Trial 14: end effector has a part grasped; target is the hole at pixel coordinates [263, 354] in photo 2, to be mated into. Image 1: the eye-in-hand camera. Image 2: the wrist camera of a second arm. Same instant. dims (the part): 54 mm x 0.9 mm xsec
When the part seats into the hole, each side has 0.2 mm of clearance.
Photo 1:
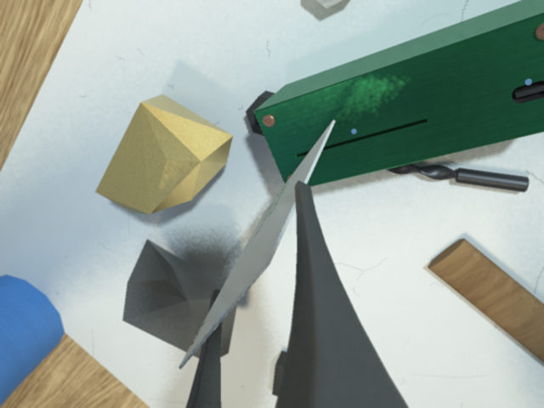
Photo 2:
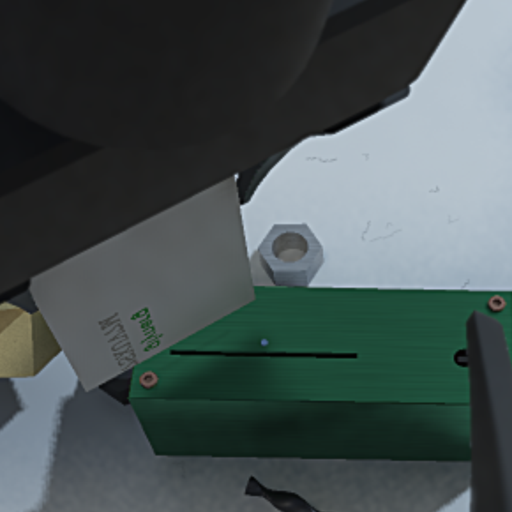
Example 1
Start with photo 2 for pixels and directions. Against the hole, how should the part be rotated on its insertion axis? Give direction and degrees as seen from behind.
Clockwise 35°

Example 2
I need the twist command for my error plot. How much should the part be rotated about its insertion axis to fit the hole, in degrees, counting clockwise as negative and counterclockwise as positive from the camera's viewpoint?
-35°

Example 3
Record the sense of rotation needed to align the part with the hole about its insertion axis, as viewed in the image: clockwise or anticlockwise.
clockwise

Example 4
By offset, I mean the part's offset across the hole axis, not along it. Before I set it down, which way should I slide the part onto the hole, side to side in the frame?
Right

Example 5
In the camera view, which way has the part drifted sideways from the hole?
To the left

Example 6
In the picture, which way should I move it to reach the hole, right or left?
right

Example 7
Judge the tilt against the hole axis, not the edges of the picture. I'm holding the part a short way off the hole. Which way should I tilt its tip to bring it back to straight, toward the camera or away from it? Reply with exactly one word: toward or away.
toward

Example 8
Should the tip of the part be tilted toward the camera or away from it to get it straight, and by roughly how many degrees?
Toward the camera, 5°
